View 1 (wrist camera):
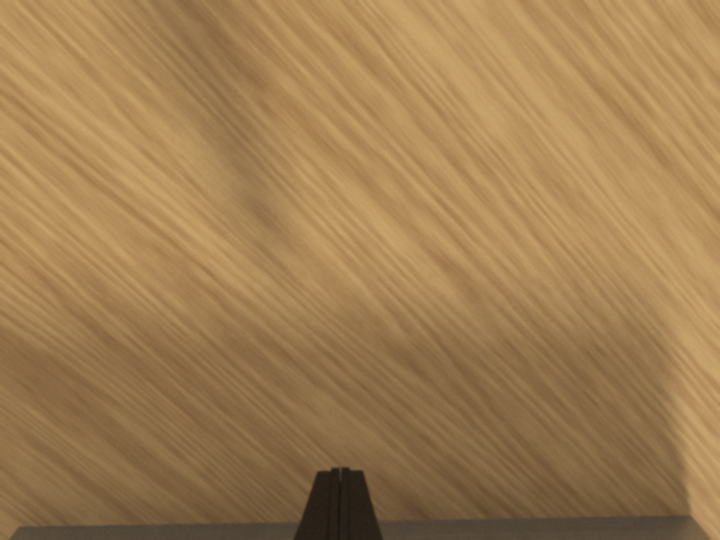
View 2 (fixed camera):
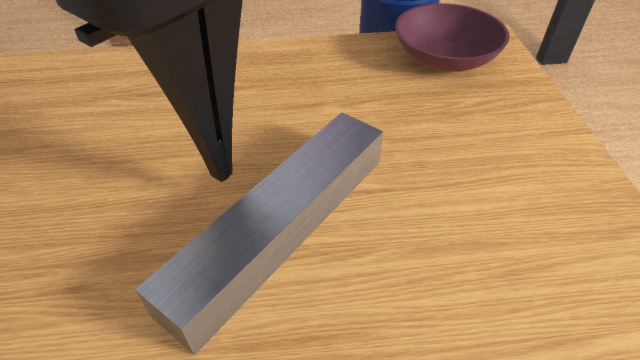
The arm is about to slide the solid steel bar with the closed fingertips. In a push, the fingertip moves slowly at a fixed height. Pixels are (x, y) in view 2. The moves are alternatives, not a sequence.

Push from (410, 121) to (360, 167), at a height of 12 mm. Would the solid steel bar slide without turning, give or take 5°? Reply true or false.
true

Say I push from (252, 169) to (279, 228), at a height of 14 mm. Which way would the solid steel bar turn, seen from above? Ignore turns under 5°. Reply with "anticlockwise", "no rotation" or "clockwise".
no rotation

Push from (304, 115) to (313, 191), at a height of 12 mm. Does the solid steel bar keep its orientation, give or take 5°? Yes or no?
No
